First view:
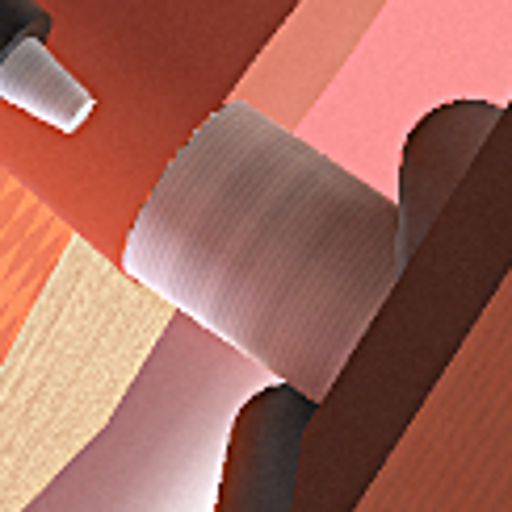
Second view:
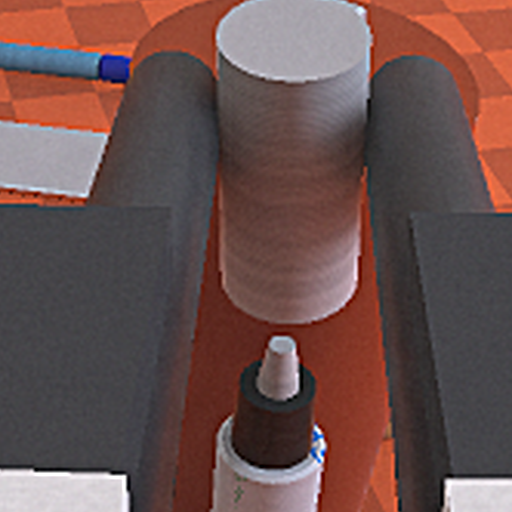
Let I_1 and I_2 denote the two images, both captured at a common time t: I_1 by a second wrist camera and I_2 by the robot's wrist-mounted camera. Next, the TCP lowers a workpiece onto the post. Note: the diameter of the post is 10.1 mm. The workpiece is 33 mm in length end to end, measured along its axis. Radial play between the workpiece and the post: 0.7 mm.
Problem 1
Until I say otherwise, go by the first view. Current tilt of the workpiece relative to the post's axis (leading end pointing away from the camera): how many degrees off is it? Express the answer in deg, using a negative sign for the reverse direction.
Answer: 5

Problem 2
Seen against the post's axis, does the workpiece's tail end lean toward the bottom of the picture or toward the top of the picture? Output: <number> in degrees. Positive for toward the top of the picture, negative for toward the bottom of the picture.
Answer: 3

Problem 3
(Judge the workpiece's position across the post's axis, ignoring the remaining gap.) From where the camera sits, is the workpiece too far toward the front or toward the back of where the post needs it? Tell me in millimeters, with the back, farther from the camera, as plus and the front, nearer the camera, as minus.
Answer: +1.4 mm

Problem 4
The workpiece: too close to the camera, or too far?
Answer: Too far
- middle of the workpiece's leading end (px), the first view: (183, 184)
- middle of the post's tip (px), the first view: (80, 115)
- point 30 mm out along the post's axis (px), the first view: (414, 367)
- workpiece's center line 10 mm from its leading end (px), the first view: (296, 261)
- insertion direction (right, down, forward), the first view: [-0.80, -0.60, 0.03]
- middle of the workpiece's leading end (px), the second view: (289, 277)
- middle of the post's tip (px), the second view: (282, 344)
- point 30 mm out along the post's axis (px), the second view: (307, 127)
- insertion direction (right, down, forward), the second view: [-0.10, 0.82, 0.56]
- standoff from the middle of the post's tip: 8.8 mm
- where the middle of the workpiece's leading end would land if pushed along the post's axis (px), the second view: (282, 335)
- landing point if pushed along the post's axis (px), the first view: (88, 112)

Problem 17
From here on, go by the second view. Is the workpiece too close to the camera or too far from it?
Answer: Too far

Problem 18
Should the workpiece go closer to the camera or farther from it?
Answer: Closer

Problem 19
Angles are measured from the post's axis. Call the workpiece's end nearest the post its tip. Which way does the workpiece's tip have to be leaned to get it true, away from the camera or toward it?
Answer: Toward

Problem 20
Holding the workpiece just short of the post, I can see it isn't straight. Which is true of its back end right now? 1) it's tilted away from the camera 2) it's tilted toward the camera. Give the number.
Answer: 2
